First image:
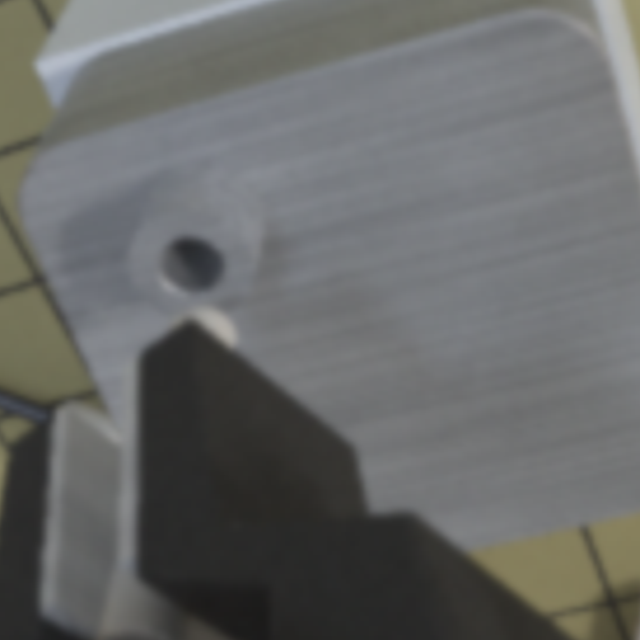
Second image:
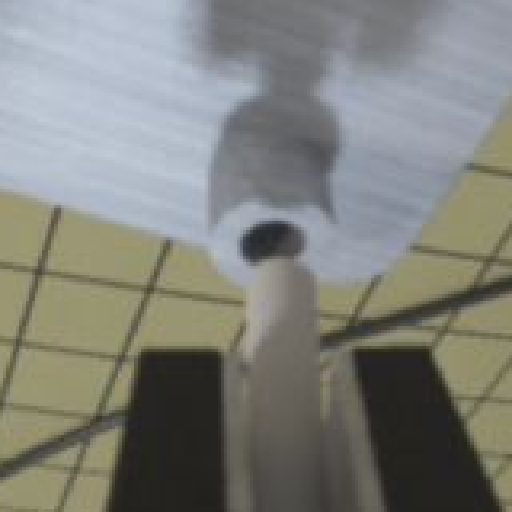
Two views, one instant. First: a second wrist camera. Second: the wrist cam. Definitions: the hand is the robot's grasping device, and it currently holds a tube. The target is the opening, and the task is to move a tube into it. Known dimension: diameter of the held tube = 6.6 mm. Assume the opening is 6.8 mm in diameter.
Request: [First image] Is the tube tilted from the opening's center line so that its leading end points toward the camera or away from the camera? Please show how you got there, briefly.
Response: If it were straight, the tube would be seen about 34° from end-on
It's seen about 32° from end-on
Its rear end leans 34 - 32 = 2° toward the camera, so its leading end points away from the camera
=> away
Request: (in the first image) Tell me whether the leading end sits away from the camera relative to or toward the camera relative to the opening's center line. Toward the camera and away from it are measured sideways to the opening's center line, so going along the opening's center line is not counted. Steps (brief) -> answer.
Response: The first image: leading end at [202, 336], opening at [191, 266]
The second image: leading end at [280, 282], opening at [273, 246]
Let g be the gap along the axis, d the offset away from the first image's camera, and s the offset to the right in the first image
s ≈ 2.9 mm
In the first image it looks 6.3 mm out along the axis: 0.52 g + 0.86 d - 0.01 s = 6.3
In the second image it looks 3.5 mm out along the axis: 0.68 g - 0.35 d - 0.64 s = 3.5
Solving: g = 8.9 mm, d = 2.0 mm
=> away
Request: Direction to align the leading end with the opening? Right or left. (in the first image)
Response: left
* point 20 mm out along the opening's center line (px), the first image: [161, 374]
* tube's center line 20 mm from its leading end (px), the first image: [179, 452]
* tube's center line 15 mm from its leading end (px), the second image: [284, 406]
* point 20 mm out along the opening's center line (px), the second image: [286, 396]
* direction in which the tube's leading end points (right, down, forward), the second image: [0.04, -0.57, 0.82]
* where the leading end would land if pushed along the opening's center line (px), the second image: [275, 220]
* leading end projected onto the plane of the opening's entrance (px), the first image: [213, 290]
